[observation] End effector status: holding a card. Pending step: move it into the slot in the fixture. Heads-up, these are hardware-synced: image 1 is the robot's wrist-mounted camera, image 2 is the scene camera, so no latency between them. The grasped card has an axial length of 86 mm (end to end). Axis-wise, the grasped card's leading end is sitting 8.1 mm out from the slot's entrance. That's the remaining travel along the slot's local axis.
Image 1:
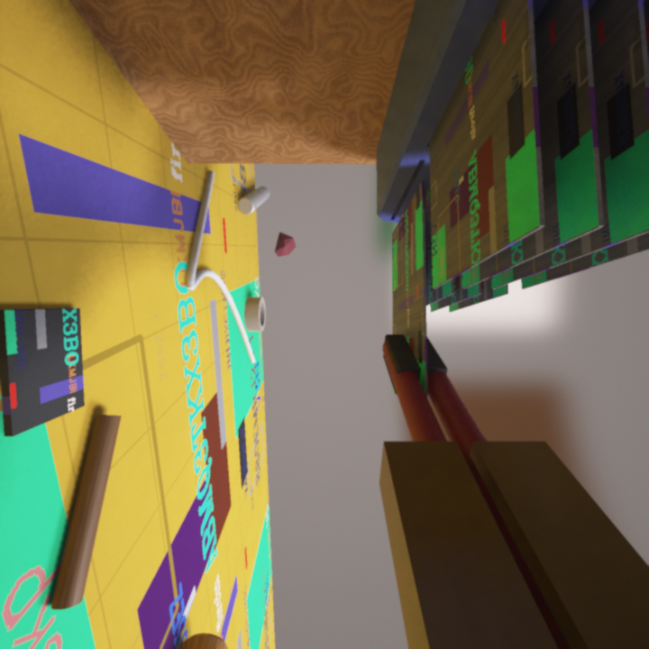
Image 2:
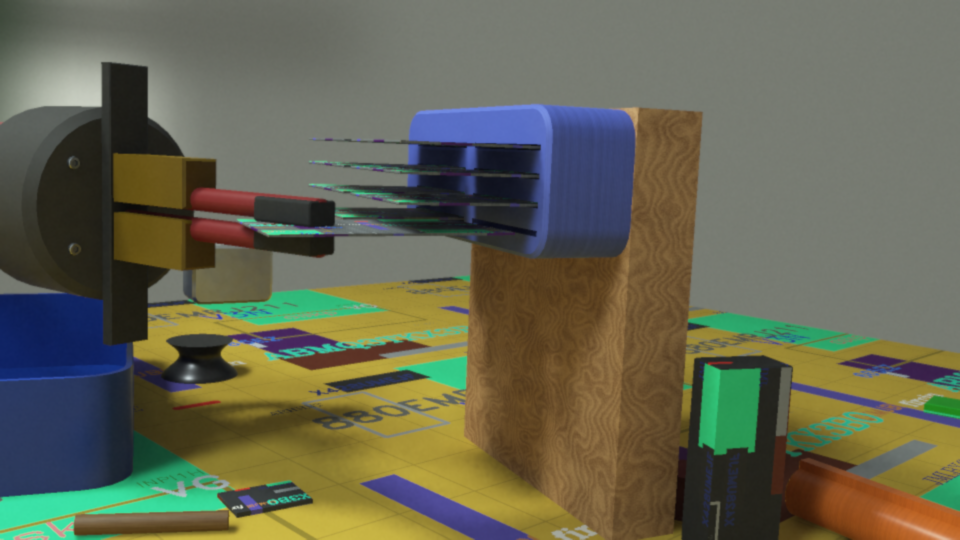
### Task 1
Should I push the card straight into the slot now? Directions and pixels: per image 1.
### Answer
Yes. It's lined up and straight, so slide it straight in.
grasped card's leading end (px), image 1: (405, 212)
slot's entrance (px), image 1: (404, 195)
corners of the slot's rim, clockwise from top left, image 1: (420, 160), (425, 160), (394, 219), (390, 219)
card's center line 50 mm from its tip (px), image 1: (406, 318)
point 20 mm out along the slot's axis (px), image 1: (405, 236)
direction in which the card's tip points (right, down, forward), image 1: [0.01, -1.00, 0.09]
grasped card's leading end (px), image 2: (482, 226)
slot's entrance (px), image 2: (502, 226)
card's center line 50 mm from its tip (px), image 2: (354, 227)
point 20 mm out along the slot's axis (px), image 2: (453, 226)
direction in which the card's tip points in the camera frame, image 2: [0.91, -0.02, 0.42]
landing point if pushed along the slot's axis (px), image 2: (502, 226)
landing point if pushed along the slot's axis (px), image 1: (404, 195)
